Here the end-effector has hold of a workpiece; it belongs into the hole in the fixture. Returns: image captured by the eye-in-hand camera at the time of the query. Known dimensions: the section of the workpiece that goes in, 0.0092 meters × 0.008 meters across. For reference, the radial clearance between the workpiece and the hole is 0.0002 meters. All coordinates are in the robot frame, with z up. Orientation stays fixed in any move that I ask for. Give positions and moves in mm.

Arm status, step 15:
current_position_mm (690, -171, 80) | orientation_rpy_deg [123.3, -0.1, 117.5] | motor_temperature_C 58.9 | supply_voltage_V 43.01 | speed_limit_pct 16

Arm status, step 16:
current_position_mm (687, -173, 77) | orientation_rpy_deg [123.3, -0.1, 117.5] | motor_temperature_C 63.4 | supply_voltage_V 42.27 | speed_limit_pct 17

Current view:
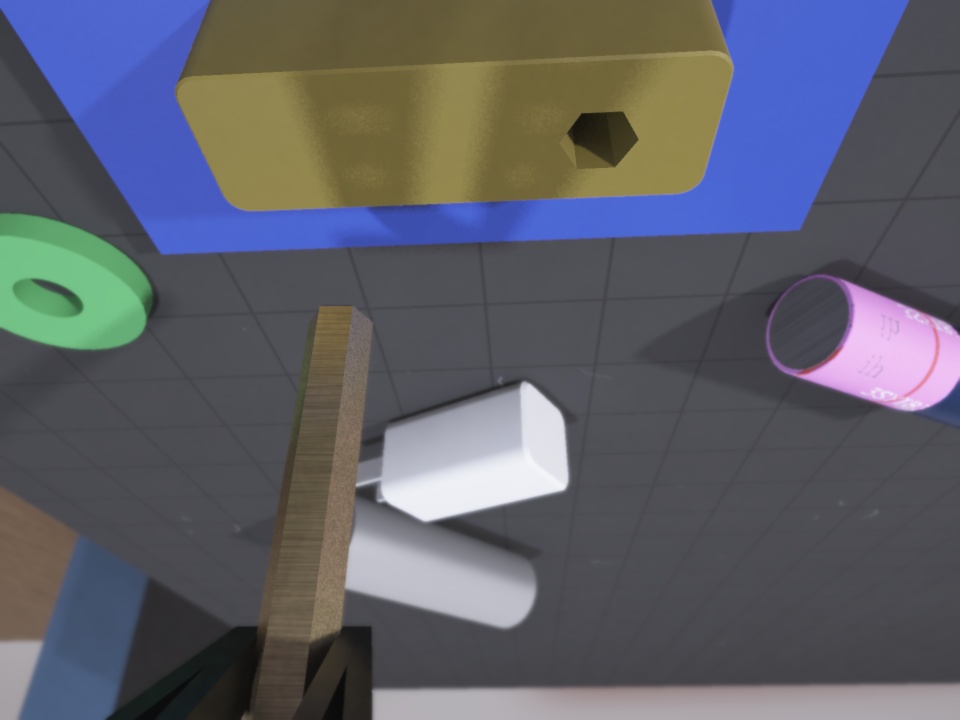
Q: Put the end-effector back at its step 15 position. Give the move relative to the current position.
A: (3, 2, 3)
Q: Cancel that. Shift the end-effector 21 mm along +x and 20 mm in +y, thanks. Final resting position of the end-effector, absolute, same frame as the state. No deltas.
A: (708, -153, 77)
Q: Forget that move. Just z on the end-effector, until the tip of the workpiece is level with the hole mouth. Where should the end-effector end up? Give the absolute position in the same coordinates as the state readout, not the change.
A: (687, -173, 68)
